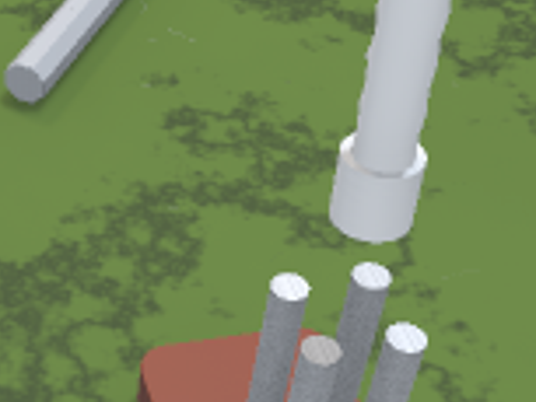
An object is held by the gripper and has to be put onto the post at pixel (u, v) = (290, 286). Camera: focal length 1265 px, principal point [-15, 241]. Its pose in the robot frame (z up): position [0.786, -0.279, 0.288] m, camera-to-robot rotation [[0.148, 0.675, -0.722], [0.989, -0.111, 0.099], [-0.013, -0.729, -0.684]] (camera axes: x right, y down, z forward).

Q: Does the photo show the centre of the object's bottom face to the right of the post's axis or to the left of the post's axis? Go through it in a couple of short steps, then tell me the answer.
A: Bottom at [369, 217], post at [290, 286]
Gap along the axis ≈ 23.3 mm
Pushed straight on, it lands at [345, 309]
Its miss has a component of 59.6 px to the right
Scale that way ≈ 5.48 px/mm
Offset = 59.6 / 5.48 = 10.9 mm
Answer: Right
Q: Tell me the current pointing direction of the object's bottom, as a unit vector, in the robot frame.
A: [0.05, 0.02, -1.00]
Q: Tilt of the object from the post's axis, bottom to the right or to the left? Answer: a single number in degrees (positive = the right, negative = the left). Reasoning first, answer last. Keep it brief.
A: Bottom at [369, 217]
30 mm back along its center line: [400, 72]
If it were straight, that would be at [406, 77]
The difference has a component of 7.8 px to the left
At about 6.57 px/mm, that's 7.8 / 6.57 = 1.2 mm
Its upper end leans asin(1.2 / 30) = 2° that way, so its bottom points to the right
Answer: 2
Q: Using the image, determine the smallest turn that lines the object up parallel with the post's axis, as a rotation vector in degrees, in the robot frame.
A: [-1, 3, 0]
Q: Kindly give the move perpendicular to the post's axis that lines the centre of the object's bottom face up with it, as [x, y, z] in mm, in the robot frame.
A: [-7.5, -8.3, 0.0]
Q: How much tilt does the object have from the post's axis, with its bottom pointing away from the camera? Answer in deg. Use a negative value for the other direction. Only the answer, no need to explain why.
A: -2
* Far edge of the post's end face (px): [293, 274]
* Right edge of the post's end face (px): [309, 291]
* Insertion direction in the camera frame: [0.01, 0.73, 0.68]
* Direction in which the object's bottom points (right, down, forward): [0.04, 0.76, 0.65]
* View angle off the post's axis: 46°
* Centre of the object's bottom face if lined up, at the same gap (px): [309, 194]
